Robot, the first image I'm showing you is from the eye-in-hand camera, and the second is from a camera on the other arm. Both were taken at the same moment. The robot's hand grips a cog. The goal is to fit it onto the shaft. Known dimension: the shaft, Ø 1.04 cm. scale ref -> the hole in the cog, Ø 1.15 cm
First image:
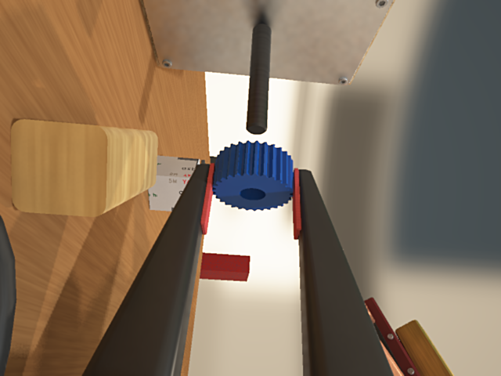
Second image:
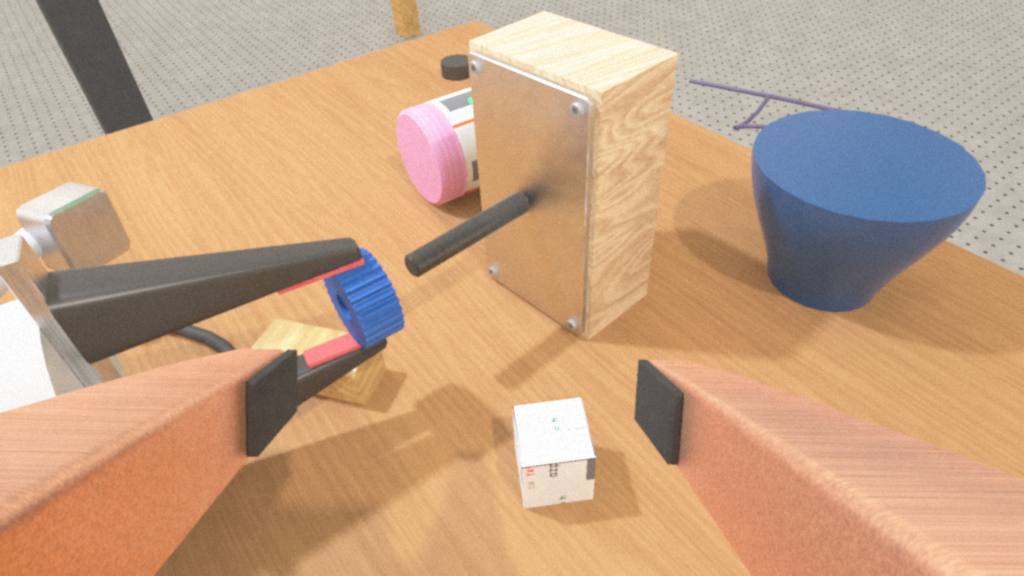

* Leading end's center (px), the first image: (254, 163)
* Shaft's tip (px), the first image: (256, 130)
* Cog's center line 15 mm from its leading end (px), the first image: (252, 192)
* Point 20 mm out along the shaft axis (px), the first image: (254, 168)
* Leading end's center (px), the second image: (381, 289)
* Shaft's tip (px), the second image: (410, 267)
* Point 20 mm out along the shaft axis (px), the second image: (369, 291)
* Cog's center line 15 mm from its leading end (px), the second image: (346, 306)
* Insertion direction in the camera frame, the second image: [0.73, -0.49, 0.49]
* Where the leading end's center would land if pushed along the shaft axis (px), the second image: (414, 269)
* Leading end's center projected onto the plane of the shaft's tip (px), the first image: (256, 133)
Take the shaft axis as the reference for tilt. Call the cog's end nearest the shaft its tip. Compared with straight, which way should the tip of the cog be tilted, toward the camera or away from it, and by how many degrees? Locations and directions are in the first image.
Toward the camera, 7°
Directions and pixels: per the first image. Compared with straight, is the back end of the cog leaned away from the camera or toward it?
Toward the camera
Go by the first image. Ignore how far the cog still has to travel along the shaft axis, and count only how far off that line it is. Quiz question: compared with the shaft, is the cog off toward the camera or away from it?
Away from it
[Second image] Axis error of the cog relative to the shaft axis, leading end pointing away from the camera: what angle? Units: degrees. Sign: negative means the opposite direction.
-5
